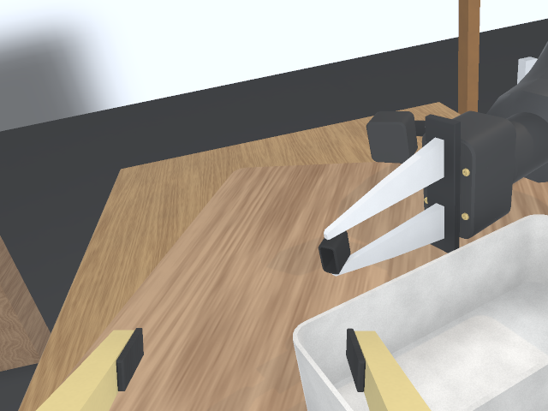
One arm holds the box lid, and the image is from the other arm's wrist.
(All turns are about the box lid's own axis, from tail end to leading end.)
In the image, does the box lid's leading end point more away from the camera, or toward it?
toward

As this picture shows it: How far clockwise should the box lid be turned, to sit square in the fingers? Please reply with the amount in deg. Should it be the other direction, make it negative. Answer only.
-1
